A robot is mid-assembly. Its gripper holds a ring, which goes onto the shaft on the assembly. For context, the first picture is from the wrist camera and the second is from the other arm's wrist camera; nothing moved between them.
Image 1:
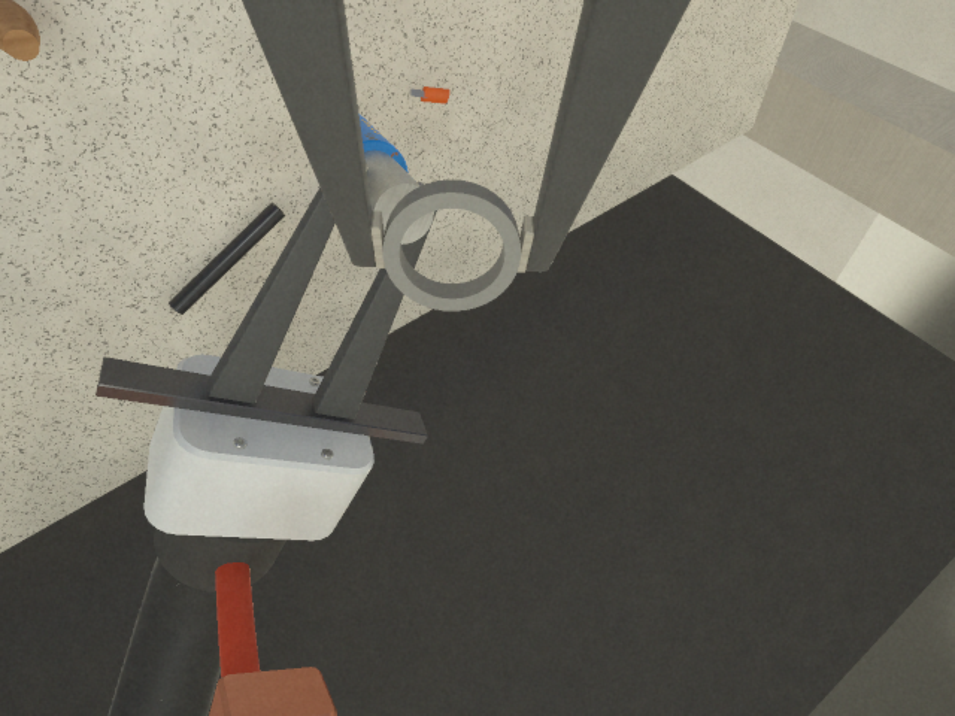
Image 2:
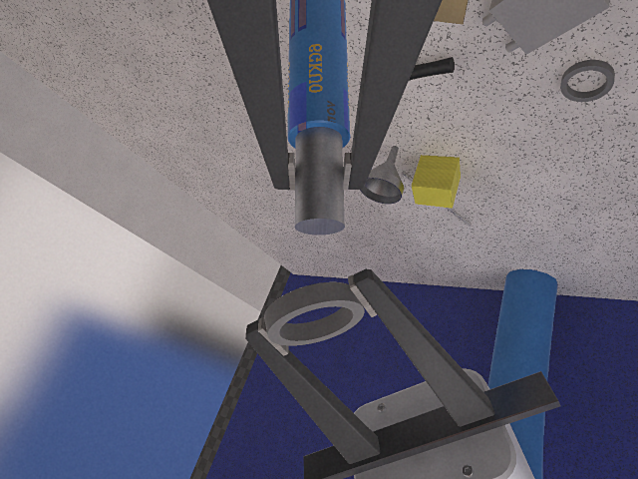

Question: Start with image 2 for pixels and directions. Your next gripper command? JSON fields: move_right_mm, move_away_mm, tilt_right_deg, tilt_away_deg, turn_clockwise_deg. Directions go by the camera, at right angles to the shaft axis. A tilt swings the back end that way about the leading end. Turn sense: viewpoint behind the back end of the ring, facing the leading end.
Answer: {"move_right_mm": 3.1, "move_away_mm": -4.3, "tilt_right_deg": -14, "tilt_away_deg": 16, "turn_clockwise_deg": 0}
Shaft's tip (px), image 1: (404, 214)
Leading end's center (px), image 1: (452, 241)
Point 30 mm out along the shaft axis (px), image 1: (436, 253)
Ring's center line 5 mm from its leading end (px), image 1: (452, 251)
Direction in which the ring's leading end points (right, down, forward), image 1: [-0.04, -0.67, 0.74]
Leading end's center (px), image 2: (312, 306)
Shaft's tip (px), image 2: (319, 227)
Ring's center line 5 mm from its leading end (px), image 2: (315, 319)
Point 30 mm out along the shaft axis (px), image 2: (320, 305)
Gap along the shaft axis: 29.7 mm
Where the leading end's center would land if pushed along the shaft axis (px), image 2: (311, 230)
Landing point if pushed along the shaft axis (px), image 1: (418, 205)
